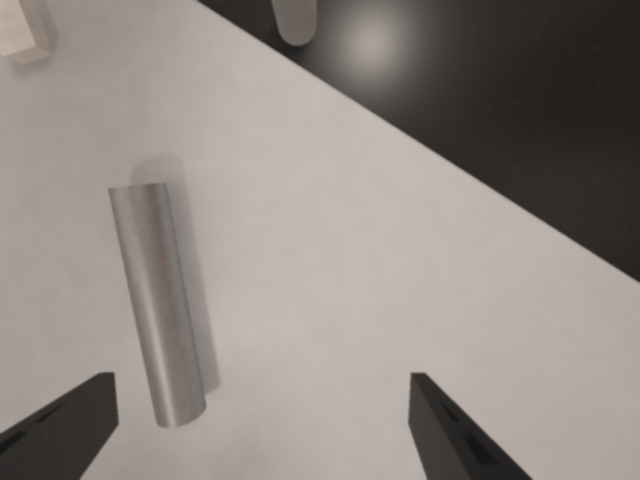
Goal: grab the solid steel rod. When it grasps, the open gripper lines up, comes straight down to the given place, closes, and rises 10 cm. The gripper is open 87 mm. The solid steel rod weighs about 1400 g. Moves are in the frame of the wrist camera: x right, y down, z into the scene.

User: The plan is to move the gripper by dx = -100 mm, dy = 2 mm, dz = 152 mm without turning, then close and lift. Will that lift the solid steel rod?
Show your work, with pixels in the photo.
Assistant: Open fingertips: (90, 309) and (215, 310)
Their height above the table: 29 mm
Way in: clear.
The fingers overlap it by 8 mm from their tips.
They meet a corner or a slope.
That's too steep for friction to hold.
Answer: No.

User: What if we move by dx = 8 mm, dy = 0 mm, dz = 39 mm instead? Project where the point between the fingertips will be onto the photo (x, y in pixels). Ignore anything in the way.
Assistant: (298, 359)

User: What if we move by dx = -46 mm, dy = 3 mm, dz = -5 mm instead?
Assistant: (100, 417)

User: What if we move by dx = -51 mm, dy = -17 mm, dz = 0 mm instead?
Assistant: (91, 341)

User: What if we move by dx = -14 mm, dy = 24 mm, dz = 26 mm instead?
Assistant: (235, 435)

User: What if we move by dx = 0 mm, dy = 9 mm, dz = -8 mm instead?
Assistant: (259, 443)

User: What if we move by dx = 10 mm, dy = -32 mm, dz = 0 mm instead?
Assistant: (299, 289)

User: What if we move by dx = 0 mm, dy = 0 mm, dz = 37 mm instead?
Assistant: (277, 359)
